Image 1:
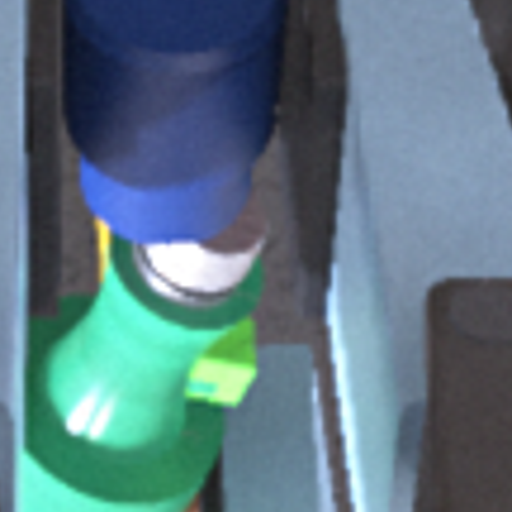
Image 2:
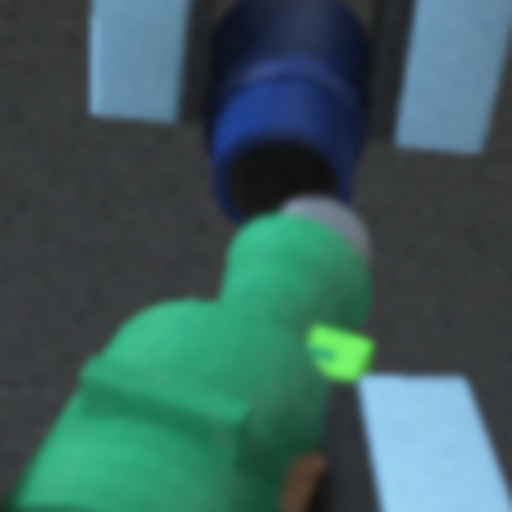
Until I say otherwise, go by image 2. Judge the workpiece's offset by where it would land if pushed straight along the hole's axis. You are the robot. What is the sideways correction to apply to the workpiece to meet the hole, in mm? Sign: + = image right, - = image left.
-4.1 mm

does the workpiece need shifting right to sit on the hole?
no

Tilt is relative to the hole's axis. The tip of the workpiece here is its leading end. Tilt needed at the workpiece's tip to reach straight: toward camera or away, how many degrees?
Toward, 5°

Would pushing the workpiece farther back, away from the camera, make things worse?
Yes

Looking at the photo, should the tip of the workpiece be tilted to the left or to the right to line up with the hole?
To the left.

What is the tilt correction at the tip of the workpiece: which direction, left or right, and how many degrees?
Left, 17°
